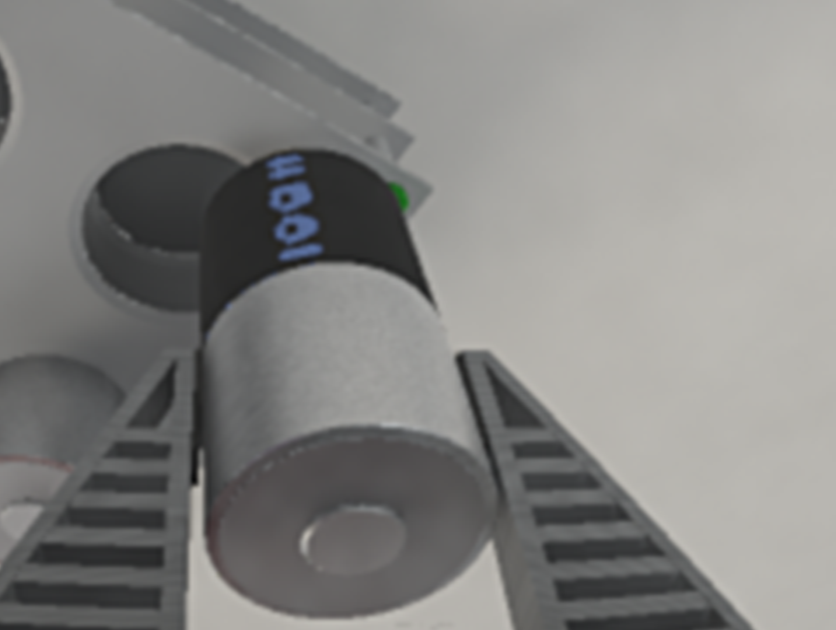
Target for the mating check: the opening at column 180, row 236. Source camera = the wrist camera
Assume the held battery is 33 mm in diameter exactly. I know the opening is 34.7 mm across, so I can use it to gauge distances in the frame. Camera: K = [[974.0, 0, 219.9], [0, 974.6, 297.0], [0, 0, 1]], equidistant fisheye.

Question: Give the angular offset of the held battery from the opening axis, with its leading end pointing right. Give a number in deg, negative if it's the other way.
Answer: -1.7
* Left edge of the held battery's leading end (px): (199, 243)
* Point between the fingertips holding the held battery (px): (328, 370)
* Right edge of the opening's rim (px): (280, 234)
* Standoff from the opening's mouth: 11.3 mm
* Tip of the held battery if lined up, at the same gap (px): (177, 273)
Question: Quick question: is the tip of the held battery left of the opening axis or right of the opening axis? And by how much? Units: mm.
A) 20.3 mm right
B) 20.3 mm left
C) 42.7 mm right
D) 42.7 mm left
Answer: A
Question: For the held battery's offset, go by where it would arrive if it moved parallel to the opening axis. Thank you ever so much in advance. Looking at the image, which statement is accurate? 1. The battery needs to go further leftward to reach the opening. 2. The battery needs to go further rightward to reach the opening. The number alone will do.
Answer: 1
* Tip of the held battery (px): (303, 240)
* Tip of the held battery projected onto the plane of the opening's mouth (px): (298, 204)
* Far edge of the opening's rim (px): (185, 317)
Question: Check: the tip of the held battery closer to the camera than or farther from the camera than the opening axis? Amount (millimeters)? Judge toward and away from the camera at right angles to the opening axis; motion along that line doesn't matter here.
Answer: Closer, 5.8 mm
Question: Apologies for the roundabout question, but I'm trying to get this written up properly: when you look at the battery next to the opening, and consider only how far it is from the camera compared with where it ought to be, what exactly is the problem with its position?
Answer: It's too close to the camera
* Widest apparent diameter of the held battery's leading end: 206 px
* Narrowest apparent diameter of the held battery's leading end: 174 px
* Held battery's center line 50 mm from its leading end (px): (342, 464)
